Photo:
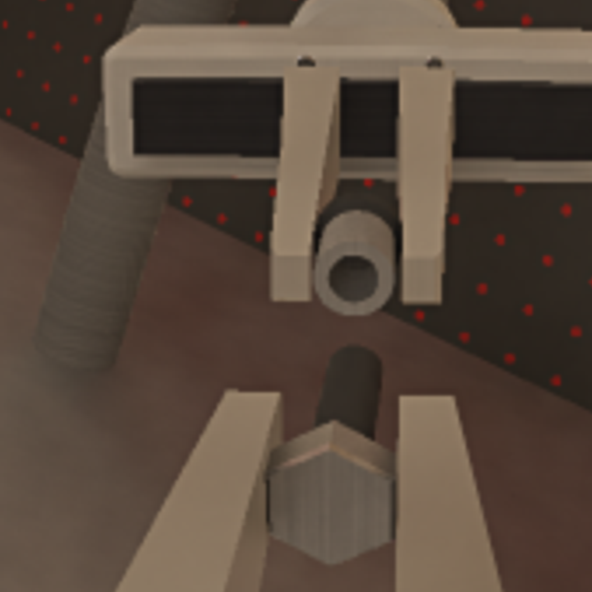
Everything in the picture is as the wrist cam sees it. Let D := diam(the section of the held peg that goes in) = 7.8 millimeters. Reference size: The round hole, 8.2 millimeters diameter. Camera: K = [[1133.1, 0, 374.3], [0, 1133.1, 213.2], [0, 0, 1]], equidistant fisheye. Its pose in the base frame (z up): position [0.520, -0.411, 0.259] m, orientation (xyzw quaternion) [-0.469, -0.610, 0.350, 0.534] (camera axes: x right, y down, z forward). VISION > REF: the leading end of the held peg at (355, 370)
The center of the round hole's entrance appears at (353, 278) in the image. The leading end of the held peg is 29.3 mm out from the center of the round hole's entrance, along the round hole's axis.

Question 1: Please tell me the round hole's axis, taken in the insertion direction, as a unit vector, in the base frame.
[-0.99, 0.00, 0.12]

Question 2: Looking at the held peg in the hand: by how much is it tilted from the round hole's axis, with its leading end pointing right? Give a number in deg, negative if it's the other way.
+2

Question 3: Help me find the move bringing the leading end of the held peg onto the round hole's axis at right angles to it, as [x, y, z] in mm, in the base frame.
[0.2, -2.1, 1.6]

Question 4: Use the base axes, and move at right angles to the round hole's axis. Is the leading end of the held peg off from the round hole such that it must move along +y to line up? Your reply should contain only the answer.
No

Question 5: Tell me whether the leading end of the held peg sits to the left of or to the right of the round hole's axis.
Right

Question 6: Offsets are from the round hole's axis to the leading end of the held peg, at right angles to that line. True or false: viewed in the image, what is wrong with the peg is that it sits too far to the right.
True

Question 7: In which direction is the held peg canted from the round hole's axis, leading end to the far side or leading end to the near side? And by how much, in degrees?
Near side, 1 degree

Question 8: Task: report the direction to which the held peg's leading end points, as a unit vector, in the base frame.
[-0.99, 0.03, 0.14]

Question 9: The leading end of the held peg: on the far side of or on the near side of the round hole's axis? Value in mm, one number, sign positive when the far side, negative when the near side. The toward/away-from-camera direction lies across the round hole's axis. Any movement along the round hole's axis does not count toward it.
+2.0

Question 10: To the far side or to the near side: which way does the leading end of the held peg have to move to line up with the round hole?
Near side
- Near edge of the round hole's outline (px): (356, 255)
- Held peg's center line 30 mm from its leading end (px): (334, 486)
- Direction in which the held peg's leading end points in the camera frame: [0.06, -0.32, 0.95]
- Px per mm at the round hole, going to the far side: 5.8
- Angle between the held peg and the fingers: 2 degrees
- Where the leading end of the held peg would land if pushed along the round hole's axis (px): (363, 291)
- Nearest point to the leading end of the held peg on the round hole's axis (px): (344, 356)
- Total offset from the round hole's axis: 2.7 mm
